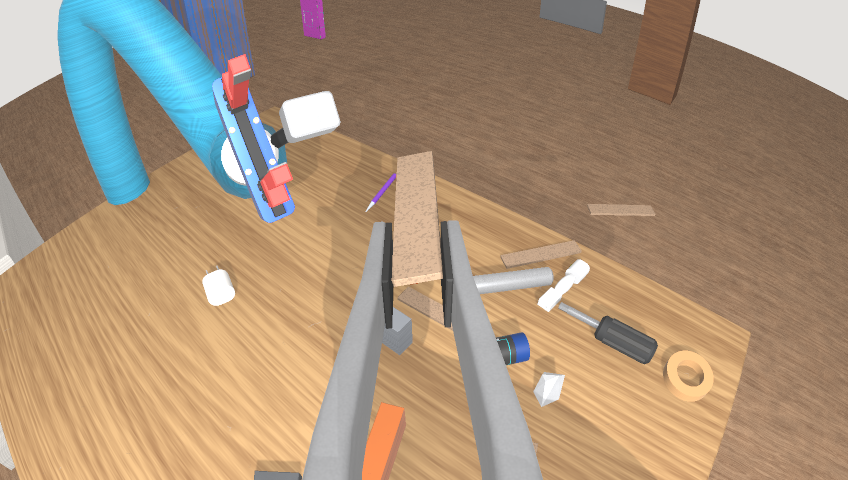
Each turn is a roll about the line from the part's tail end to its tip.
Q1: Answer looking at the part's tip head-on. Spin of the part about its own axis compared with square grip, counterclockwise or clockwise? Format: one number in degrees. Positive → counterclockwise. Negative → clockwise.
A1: -11.4
